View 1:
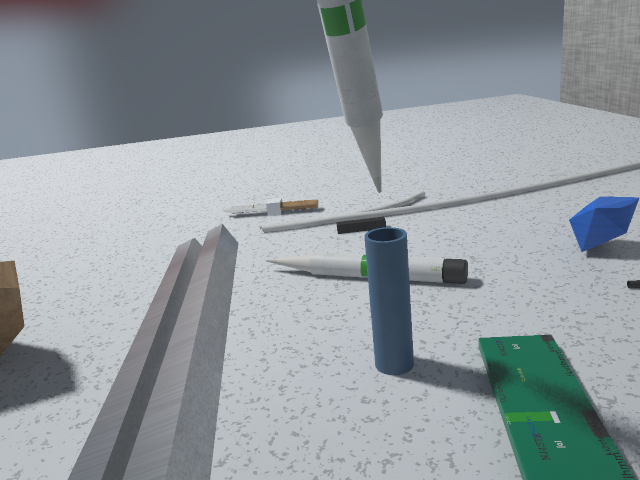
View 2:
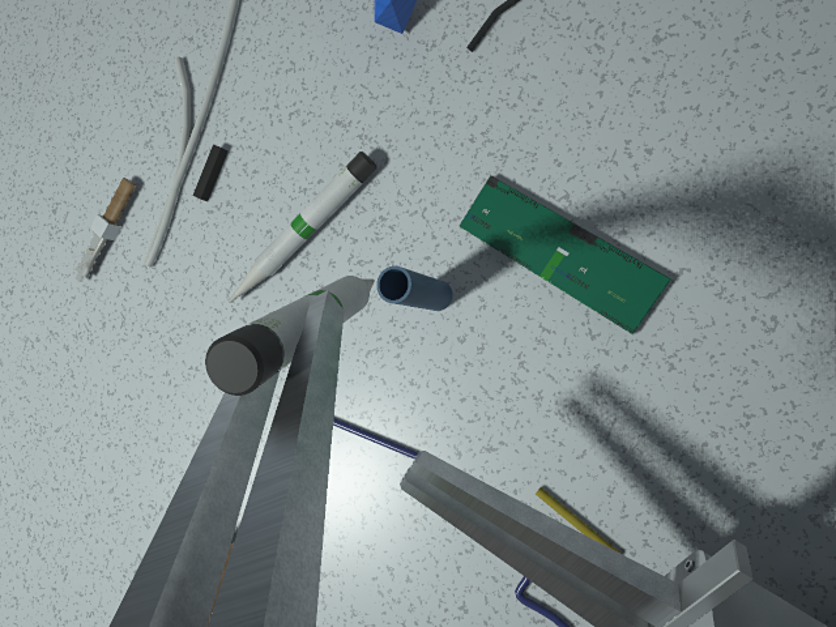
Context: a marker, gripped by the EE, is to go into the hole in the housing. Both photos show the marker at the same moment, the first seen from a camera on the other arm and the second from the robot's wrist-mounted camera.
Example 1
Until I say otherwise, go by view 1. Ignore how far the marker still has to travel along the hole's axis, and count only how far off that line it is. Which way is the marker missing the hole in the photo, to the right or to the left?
It's missing it to the left.
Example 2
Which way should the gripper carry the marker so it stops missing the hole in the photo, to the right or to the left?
It should carry it to the right.
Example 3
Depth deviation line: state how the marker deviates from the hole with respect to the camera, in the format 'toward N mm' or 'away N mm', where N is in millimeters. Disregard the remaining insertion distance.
away 1.7 mm
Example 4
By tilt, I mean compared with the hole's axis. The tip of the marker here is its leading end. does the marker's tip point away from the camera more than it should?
yes
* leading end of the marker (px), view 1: [379, 191]
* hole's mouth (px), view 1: [385, 234]
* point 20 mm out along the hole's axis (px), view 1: [382, 188]
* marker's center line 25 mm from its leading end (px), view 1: [368, 138]
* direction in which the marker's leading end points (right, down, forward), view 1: [0.24, 0.77, 0.60]
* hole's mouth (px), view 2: [393, 284]
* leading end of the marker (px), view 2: [373, 280]
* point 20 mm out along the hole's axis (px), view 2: [375, 280]
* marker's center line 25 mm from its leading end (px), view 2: [357, 290]
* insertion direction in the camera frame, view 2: [0.36, 0.05, 0.93]
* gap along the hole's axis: 18.1 mm
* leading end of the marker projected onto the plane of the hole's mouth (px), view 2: [389, 284]
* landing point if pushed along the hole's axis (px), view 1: [382, 233]
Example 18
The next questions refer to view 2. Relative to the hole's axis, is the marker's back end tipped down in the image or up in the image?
down
